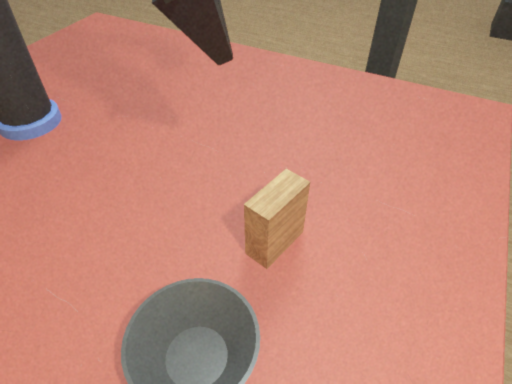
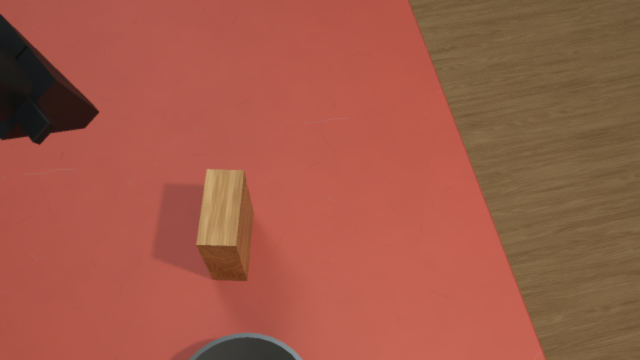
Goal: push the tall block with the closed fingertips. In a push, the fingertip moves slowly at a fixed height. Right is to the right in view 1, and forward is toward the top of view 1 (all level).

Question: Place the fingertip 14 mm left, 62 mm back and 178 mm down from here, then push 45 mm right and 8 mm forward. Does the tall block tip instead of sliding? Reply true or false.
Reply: false
